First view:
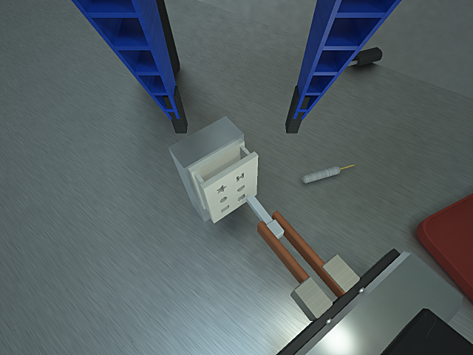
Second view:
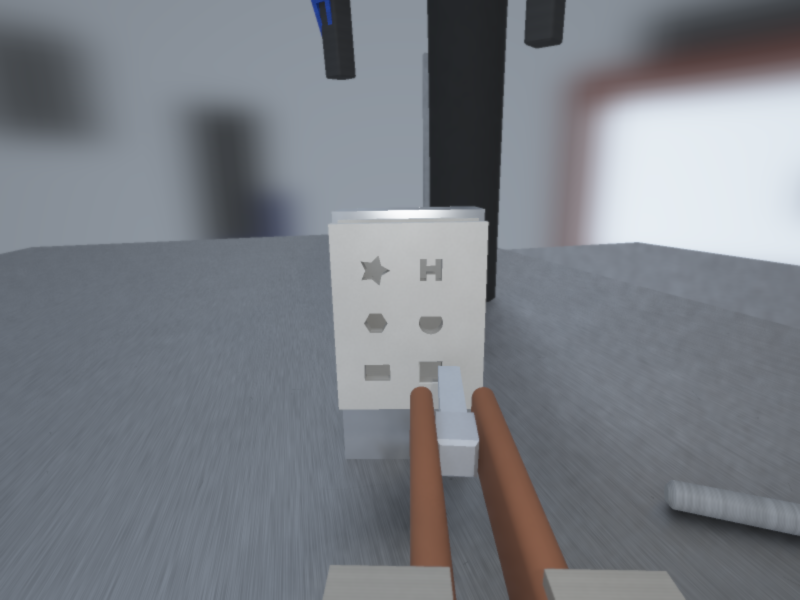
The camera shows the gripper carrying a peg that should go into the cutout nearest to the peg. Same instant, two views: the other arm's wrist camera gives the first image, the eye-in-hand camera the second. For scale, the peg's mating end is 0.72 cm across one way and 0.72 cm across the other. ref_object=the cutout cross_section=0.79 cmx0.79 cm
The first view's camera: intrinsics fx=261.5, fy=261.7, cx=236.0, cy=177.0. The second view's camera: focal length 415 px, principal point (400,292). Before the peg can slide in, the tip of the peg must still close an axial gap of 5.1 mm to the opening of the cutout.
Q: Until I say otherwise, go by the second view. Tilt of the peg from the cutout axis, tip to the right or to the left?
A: Right

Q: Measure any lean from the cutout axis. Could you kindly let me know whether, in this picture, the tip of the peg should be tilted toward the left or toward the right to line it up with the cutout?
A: The tip should be tilted toward the left.

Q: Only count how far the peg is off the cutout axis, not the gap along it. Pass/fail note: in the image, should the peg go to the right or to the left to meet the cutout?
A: To the left

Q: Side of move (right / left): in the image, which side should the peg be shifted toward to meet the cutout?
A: Left
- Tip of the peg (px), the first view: (249,197)
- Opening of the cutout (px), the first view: (241,197)
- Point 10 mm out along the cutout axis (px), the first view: (247,205)
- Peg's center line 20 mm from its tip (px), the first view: (262,214)
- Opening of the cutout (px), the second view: (430,372)
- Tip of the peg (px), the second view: (448,375)
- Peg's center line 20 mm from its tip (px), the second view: (451,405)
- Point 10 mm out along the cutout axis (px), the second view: (432,385)
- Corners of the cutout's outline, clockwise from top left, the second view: (419,362), (442,362), (441,382), (419,382)
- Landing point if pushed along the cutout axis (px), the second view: (447,369)
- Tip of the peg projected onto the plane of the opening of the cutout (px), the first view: (246,194)

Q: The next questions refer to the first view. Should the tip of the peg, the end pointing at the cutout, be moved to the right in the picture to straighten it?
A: No

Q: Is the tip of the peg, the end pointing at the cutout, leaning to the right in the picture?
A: Yes
